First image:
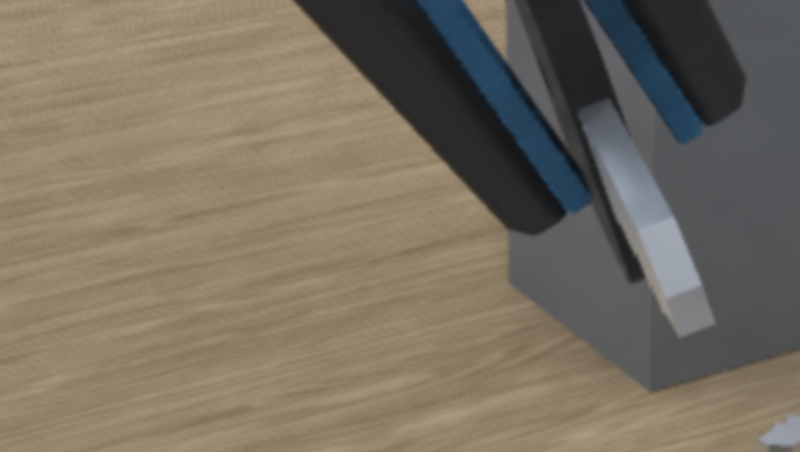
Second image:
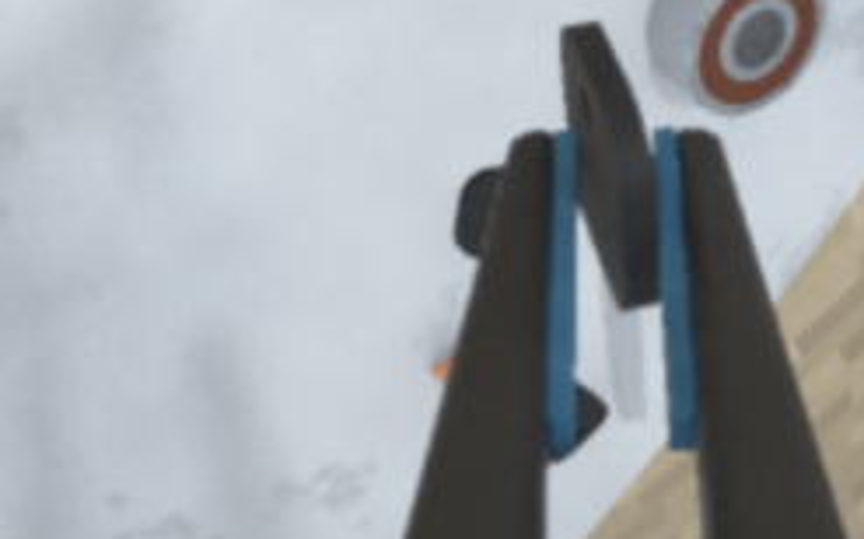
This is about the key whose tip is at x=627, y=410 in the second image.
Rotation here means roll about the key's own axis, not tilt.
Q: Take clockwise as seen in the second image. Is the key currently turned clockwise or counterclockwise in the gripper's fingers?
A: counterclockwise
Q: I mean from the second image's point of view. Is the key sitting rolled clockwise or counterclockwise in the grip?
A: counterclockwise
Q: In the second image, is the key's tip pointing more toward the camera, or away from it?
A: away
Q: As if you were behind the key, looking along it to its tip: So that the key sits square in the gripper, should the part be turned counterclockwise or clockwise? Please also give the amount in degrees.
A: 13° clockwise
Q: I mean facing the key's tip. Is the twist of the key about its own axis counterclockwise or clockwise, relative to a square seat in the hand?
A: clockwise
